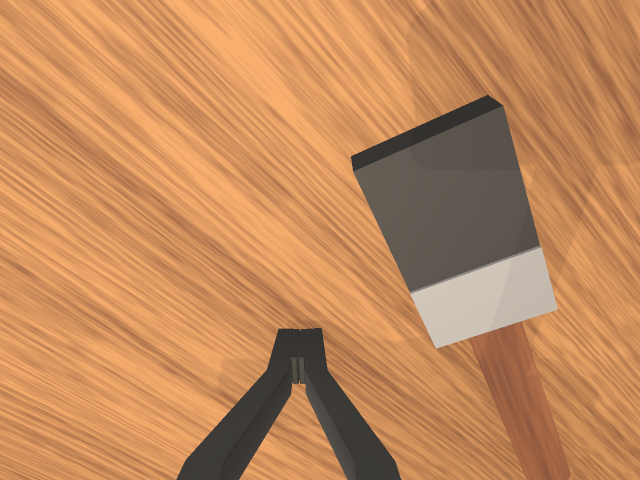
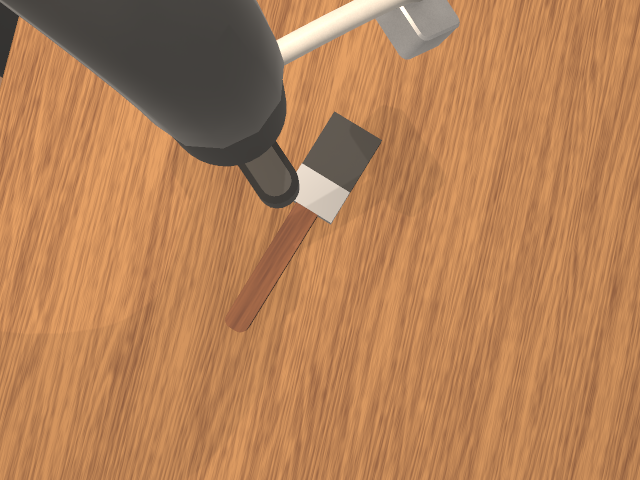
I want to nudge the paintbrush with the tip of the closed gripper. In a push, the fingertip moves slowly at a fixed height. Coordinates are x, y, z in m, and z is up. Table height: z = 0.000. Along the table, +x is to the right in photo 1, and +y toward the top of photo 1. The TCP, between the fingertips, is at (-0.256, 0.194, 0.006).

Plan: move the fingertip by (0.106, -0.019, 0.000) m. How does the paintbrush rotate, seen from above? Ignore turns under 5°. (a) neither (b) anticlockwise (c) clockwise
b
